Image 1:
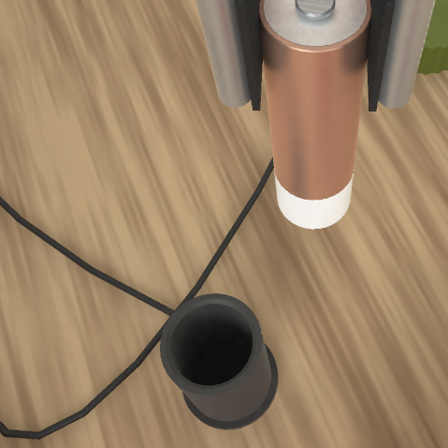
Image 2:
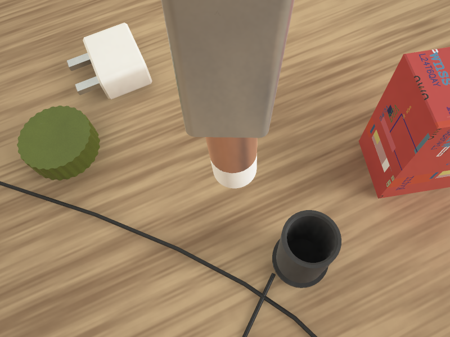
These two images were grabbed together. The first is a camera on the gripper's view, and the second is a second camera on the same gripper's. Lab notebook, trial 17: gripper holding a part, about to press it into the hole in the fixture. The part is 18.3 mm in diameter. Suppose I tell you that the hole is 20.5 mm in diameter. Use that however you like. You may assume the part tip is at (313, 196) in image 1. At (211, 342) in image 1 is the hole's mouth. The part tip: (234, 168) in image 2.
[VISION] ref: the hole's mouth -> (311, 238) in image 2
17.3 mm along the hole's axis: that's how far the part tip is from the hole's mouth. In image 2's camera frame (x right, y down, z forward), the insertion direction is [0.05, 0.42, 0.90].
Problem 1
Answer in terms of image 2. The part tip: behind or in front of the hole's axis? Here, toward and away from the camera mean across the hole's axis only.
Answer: Behind
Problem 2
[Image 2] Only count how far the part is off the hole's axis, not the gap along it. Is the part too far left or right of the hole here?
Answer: left
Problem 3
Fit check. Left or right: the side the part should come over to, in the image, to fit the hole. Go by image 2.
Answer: Right
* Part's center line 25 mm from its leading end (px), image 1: (314, 142)
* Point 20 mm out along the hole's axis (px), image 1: (198, 318)
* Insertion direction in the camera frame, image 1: [-0.01, 0.48, 0.88]
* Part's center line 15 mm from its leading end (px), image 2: (233, 151)
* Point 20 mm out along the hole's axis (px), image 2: (318, 224)
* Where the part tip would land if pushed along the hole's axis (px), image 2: (236, 184)
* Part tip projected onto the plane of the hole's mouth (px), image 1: (313, 225)
